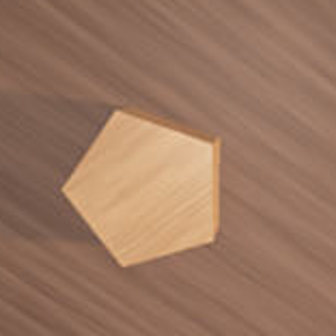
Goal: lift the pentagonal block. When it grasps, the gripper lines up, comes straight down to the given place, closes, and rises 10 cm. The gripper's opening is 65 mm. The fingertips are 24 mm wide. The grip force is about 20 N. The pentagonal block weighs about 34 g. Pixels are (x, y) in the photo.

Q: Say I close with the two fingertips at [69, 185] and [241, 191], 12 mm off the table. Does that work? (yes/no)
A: yes
